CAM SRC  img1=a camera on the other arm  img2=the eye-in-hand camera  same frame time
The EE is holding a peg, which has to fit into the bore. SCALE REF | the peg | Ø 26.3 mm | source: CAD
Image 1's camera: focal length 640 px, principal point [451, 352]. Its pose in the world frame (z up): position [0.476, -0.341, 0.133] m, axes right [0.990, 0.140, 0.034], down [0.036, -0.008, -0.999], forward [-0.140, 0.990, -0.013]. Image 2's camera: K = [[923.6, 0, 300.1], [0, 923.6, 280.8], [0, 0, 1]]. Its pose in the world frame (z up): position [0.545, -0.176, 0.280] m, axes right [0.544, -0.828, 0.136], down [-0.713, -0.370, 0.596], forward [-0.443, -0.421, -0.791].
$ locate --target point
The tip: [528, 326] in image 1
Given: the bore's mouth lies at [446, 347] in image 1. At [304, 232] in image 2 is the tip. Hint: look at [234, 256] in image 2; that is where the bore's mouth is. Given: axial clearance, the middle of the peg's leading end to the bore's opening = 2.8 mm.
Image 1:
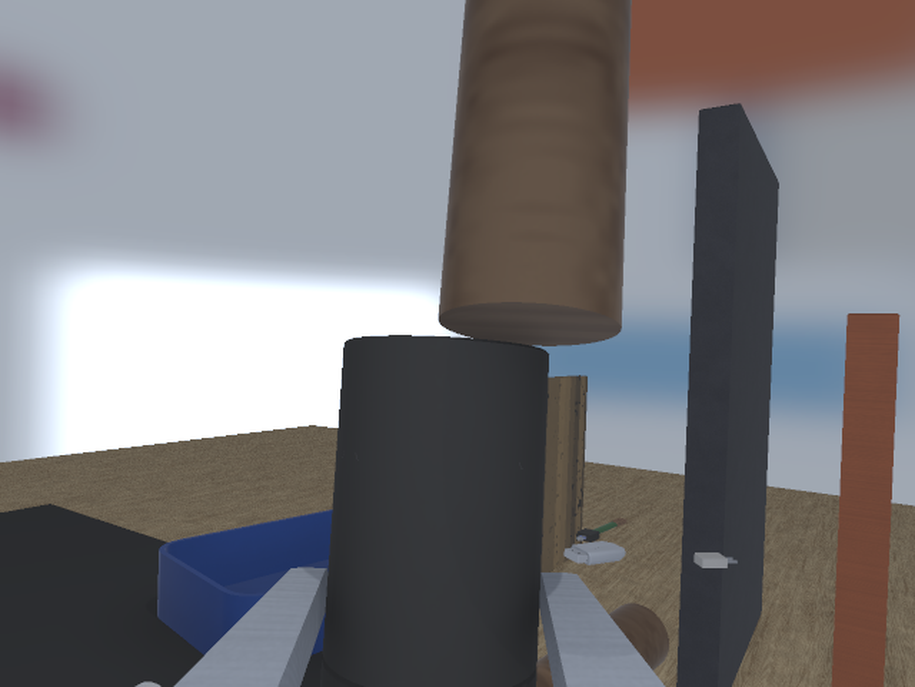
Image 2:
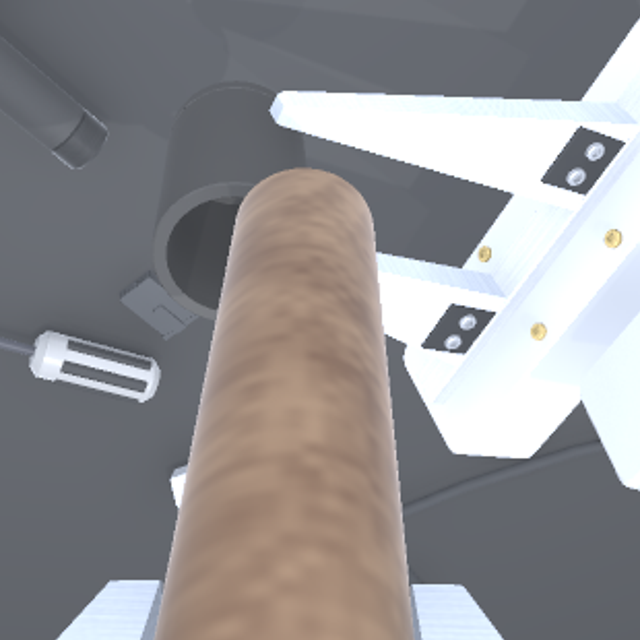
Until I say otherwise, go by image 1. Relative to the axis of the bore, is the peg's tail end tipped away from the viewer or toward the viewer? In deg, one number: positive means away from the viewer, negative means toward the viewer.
+5.6
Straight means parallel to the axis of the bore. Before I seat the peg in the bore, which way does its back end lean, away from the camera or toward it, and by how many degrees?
Away from the camera, by 5.6 degrees.
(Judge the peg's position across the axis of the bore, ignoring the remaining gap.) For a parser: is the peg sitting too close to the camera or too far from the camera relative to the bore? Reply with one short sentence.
It is too close to the camera.
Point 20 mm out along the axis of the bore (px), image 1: [453, 225]
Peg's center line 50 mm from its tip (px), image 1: [546, 22]
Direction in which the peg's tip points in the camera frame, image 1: [-0.08, 0.98, -0.19]
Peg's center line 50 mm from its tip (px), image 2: [296, 391]
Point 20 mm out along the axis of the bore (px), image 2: [234, 316]
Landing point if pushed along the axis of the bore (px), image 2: [303, 225]
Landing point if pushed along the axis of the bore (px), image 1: [527, 345]
